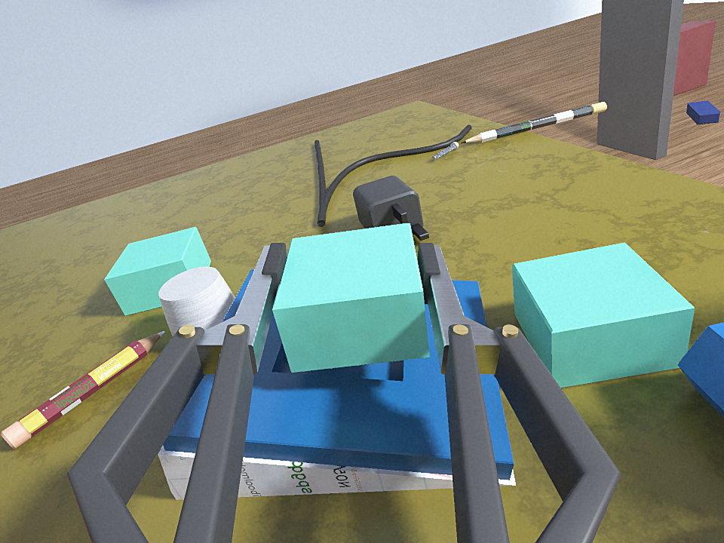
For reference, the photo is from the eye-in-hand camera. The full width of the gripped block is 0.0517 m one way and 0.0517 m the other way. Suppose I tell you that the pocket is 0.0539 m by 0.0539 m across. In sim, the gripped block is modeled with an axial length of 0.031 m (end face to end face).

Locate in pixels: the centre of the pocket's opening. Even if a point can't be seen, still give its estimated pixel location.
[344, 334]
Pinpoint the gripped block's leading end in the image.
[360, 323]
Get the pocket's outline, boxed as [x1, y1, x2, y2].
[271, 296, 405, 381]
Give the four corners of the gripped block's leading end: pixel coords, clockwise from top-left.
[307, 296], [414, 283], [427, 357], [294, 372]
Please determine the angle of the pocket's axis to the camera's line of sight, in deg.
50.5
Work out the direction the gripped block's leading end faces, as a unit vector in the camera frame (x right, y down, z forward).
[0.15, 0.84, 0.52]
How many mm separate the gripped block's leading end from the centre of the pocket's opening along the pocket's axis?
15 mm
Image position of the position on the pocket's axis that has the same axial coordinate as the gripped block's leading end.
[344, 307]
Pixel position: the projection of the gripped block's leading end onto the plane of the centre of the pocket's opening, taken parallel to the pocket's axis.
[360, 351]
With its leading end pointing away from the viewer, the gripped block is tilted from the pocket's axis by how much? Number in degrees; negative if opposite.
-0.9
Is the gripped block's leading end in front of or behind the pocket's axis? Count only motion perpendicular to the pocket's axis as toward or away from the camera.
In front
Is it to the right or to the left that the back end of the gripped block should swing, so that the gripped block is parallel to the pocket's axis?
Right
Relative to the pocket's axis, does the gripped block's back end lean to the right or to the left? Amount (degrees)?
8.6° left
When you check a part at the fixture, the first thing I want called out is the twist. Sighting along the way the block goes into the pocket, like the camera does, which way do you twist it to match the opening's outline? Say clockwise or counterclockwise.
clockwise
